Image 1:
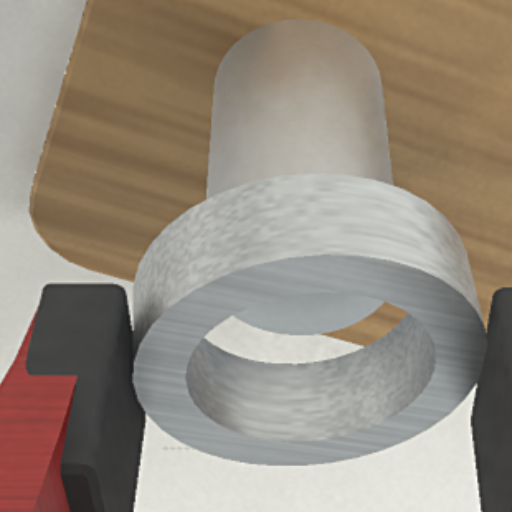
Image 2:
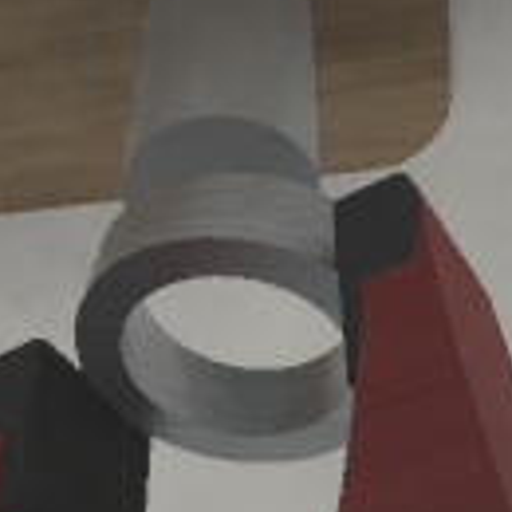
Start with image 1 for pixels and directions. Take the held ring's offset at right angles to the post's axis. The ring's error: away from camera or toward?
Toward the camera.

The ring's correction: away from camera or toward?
Away from the camera.

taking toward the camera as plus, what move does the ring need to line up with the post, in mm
-4.8 mm

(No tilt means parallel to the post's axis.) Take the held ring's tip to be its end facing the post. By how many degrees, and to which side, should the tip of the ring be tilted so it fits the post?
4° to the right

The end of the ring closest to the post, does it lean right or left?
It leans left.

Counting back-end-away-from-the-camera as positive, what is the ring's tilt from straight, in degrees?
6 degrees
